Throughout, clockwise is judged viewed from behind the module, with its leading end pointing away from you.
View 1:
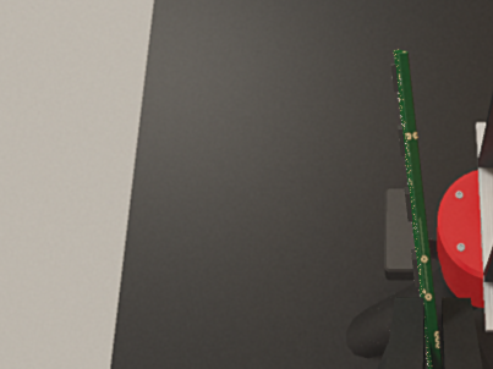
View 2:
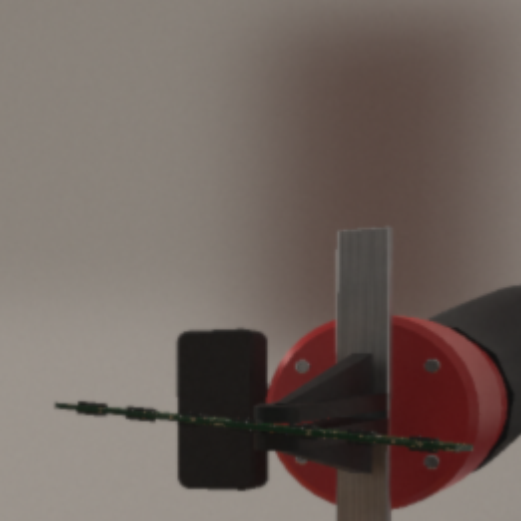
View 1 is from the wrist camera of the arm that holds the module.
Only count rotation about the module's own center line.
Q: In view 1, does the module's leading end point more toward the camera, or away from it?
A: Away
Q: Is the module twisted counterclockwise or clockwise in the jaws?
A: Counterclockwise
